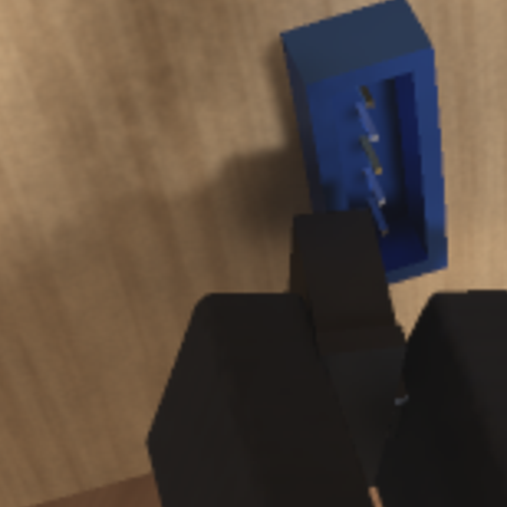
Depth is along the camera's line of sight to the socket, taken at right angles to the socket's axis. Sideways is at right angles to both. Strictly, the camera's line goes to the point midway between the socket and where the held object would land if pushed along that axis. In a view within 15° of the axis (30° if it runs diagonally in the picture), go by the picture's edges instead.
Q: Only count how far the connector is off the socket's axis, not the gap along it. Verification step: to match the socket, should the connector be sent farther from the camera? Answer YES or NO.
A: NO
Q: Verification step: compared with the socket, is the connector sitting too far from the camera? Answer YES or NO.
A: YES
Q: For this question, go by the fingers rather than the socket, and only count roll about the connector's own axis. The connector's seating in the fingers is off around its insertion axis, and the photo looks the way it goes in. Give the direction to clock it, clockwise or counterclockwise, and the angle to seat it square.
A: clockwise, 16.6°
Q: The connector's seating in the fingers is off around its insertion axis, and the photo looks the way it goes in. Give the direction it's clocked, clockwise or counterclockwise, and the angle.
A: counterclockwise, 16.6°
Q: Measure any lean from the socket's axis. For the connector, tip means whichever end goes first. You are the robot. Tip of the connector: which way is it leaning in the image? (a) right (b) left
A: a
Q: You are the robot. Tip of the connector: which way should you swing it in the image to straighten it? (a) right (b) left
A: b
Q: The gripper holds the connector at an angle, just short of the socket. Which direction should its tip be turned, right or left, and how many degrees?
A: Left, 8.3 degrees
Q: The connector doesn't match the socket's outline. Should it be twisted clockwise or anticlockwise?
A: anticlockwise
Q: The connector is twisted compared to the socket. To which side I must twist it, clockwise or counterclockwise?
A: Counterclockwise
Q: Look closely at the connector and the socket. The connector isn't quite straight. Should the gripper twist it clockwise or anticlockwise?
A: anticlockwise
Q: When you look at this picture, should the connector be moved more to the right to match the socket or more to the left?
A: right
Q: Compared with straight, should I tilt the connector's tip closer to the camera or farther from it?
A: Farther from the camera.
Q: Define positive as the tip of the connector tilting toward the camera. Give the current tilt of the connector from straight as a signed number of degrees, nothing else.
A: 4.3
